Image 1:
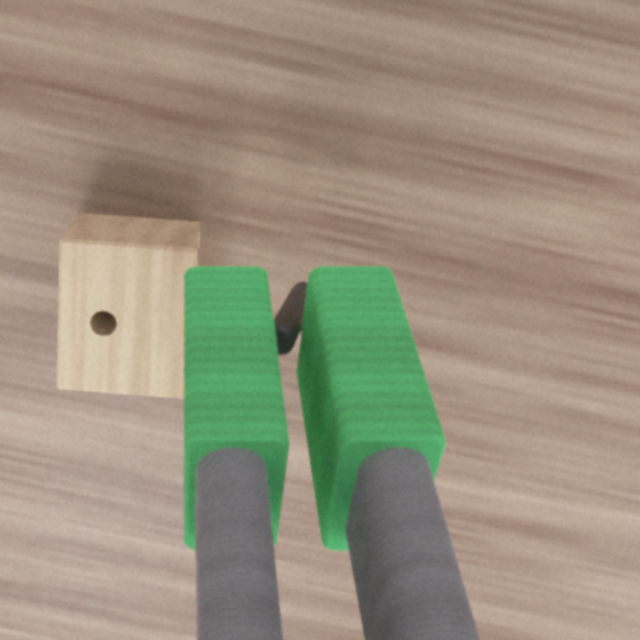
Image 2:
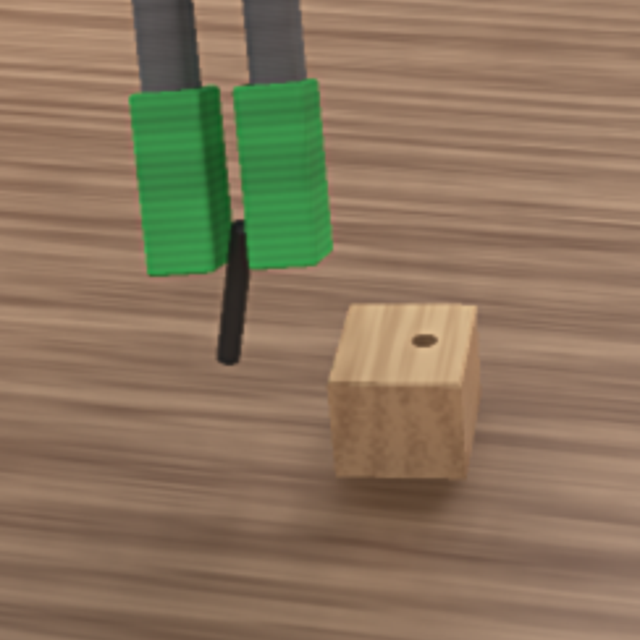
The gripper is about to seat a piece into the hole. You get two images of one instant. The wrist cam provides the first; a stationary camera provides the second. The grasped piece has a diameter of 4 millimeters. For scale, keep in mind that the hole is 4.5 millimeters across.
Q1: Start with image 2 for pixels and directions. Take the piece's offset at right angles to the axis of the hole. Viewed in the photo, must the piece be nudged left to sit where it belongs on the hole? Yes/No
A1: No
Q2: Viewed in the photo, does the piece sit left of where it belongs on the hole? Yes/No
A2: Yes
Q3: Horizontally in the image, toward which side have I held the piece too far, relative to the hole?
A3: The left.
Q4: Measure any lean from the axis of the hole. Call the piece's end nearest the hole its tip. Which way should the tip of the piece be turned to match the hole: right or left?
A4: Right
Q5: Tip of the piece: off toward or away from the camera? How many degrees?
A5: Away, 6°
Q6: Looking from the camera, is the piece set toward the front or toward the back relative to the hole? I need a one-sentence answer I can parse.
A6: It is set toward the front.
